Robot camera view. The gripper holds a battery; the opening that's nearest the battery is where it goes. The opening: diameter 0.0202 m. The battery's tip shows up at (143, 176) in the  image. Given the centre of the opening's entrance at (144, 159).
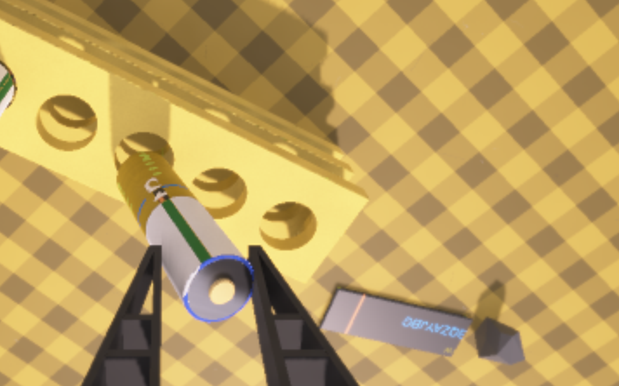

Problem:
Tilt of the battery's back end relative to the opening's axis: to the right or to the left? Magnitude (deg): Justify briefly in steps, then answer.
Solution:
Tip at (143, 176)
50 mm back along its center line: (197, 256)
If it were straight, that would be at (136, 271)
The difference has a component of 60.4 px to the right
At about 3.92 px/mm, that's 60.4 / 3.92 = 15.4 mm
Its back end leans asin(15.4 / 50) = 18° that way, so its tip points to the left
=> 18° right
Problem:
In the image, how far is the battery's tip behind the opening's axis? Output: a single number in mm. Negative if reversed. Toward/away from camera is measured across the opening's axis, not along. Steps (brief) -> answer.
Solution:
Tip at (143, 176), opening at (144, 159)
Gap along the axis ≈ 4.0 mm
Pushed straight in, it lands at (143, 170)
Its miss has a component of 11.0 px away from the viewer
Scale that way ≈ 2.65 px/mm
Offset = 11.0 / 2.65 = 4.2 mm
=> 4.2
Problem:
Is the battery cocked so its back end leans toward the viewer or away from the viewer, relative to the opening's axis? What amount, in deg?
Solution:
5° toward
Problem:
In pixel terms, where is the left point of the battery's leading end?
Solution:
(116, 177)
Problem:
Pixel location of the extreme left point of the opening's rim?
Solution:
(114, 157)
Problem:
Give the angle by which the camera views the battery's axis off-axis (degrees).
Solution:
30
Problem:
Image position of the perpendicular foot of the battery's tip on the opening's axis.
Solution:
(143, 165)
